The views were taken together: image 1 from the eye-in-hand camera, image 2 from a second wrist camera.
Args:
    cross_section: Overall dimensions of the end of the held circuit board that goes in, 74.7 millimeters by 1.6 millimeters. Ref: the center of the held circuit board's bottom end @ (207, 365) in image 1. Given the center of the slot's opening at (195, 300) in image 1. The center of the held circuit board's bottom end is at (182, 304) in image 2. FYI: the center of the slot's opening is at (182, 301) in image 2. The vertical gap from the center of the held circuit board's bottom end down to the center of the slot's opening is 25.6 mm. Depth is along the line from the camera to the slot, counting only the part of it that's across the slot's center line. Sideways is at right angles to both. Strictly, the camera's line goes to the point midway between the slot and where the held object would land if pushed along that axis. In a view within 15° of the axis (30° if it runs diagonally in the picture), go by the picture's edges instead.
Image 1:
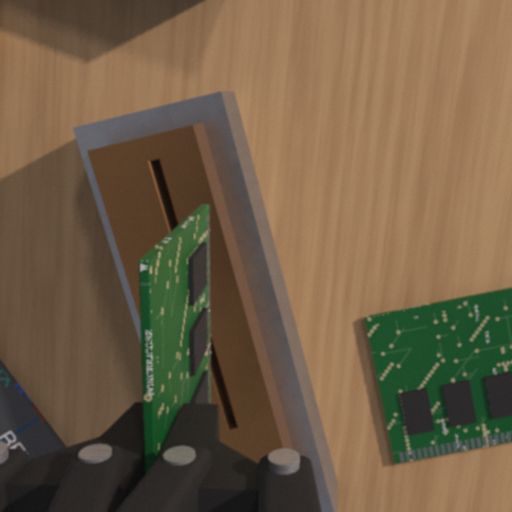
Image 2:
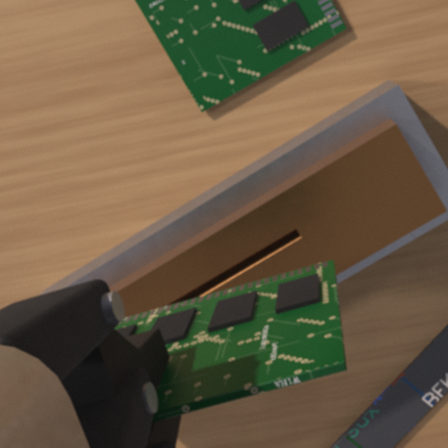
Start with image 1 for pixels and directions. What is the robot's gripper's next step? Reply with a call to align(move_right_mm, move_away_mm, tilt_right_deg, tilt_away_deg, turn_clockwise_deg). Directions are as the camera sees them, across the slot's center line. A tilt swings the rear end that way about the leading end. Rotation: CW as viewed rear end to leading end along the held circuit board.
align(-10.5, -2.7, -1, 1, -15)
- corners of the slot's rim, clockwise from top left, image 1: (150, 164), (159, 162), (236, 425), (228, 427)
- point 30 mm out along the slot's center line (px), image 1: (167, 341)
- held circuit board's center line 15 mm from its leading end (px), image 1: (195, 394)
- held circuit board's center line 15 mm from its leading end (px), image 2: (168, 330)
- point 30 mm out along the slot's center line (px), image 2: (159, 351)
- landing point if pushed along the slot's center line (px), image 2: (198, 268)
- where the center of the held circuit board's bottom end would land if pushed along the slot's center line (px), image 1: (225, 327)
